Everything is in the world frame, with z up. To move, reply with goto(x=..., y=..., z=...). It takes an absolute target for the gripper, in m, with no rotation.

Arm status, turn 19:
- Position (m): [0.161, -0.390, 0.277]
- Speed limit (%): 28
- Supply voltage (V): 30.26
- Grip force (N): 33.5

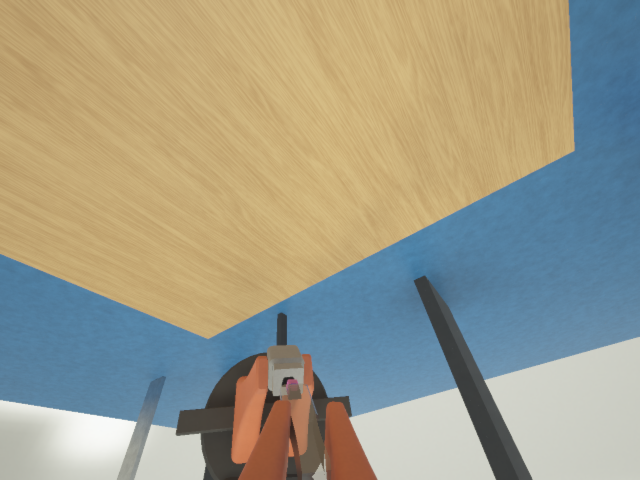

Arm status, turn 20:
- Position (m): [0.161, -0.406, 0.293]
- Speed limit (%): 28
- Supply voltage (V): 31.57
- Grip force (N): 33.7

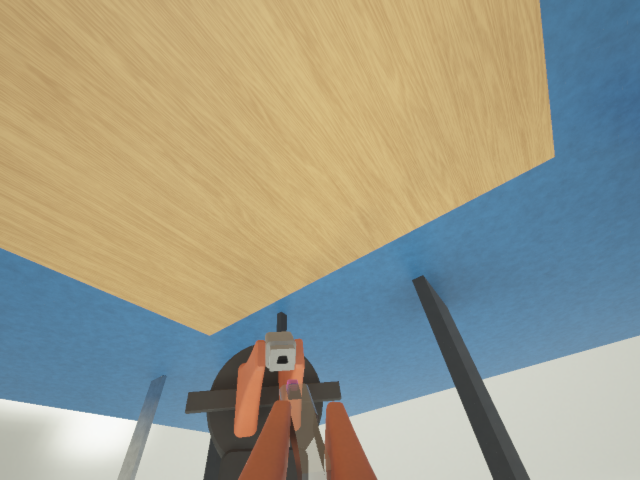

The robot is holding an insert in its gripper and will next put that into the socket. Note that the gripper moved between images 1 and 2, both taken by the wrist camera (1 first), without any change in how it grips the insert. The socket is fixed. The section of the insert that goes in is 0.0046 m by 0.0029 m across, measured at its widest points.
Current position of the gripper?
[0.161, -0.406, 0.293]

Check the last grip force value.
33.7 N

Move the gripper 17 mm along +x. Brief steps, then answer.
Now at [0.161, -0.406, 0.293]
Move by [0.017, 0.000, 0.000]
x: 0.161 + 0.017 = 0.178
y: -0.406 + 0.000 = -0.406
z: 0.293 + 0.000 = 0.293
=> goto(x=0.178, y=-0.406, z=0.293)
